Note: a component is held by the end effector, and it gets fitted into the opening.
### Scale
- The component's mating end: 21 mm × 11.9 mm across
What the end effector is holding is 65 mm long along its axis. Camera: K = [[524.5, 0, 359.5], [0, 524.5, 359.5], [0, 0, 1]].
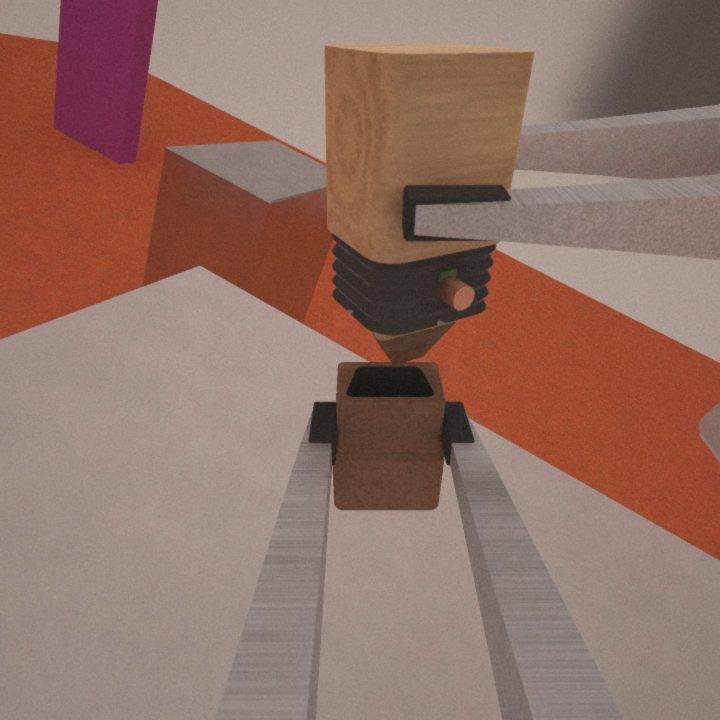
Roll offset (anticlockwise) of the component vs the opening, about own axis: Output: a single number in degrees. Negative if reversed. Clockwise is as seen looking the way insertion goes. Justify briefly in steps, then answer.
Across its tip, its midline runs from (388, 360) to (418, 351)
Matched to the opening, that would run from (386, 355) to (421, 356)
So it's rolled about 28° anticlockwise
Final answer: 28
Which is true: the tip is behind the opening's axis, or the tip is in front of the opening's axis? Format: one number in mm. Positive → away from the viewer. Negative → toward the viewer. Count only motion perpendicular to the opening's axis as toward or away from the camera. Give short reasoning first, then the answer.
Tip at (403, 355), opening at (389, 381)
Gap along the axis ≈ 7.4 mm
Pushed straight in, it lands at (402, 379)
Its miss has a component of 1.9 px away from the viewer
Scale that way ≈ 2.41 px/mm
Offset = 1.9 / 2.41 = 0.8 mm
Final answer: 0.8
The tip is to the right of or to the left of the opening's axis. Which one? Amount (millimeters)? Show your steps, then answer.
Tip at (403, 355), opening at (389, 381)
Gap along the axis ≈ 7.4 mm
Pushed straight in, it lands at (402, 379)
Its miss has a component of 12.8 px to the right
Scale that way ≈ 3.97 px/mm
Offset = 12.8 / 3.97 = 3.2 mm
Final answer: Right, 3.2 mm
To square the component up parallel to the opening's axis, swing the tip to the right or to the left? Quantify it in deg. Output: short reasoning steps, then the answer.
Tip at (403, 355)
50 mm back along its center line: (420, 138)
If it were straight, that would be at (416, 139)
The difference has a component of 4.1 px to the right
At about 5.26 px/mm, that's 4.1 / 5.26 = 0.8 mm
Its rear end leans asin(0.8 / 50) = 1° that way, so its tip points to the left
Final answer: Right, 1°
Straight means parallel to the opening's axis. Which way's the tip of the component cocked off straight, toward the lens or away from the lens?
Toward
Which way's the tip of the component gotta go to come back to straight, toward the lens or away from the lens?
Away
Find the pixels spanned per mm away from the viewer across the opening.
2.4
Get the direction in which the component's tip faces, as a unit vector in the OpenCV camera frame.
[-0.02, 0.83, 0.55]
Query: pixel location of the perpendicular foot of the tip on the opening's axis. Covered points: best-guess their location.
(390, 357)
